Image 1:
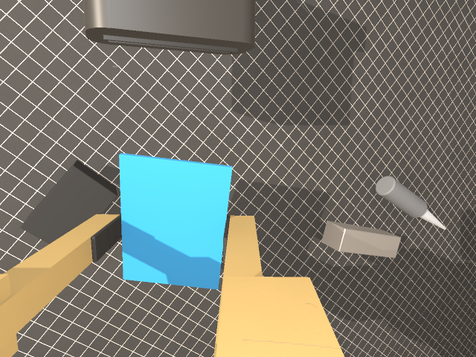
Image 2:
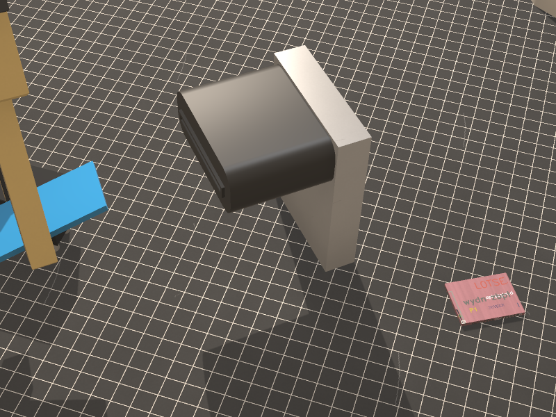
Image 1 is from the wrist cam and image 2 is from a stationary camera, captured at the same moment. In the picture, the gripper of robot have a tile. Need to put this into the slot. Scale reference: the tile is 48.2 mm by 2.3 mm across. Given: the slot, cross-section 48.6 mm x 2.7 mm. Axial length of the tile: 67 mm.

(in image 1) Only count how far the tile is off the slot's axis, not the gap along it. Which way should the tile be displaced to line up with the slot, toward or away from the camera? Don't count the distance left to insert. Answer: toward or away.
toward
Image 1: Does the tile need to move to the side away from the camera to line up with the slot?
No
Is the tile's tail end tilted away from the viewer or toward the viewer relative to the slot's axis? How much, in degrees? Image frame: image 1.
away, 14°
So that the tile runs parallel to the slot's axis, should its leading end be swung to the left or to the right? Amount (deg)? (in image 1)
left, 4°
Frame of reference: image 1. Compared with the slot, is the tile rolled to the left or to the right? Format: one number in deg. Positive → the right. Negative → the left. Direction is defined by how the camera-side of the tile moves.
-23
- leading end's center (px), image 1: [176, 160]
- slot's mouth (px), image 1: [174, 47]
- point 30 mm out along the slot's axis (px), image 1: [176, 124]
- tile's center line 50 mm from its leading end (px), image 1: [172, 255]
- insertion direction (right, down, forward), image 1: [0.01, -0.98, -0.18]
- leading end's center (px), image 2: [100, 184]
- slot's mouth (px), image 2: [199, 152]
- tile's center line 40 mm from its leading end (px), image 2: [13, 225]
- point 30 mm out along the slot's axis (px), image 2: [134, 171]
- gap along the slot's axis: 45.3 mm
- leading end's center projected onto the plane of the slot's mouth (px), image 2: [199, 154]
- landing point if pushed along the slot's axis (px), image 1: [173, 48]
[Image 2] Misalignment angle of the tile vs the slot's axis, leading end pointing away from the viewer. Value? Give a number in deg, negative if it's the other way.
-11
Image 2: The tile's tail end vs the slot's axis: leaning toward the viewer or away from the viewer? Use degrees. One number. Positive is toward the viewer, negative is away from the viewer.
-11
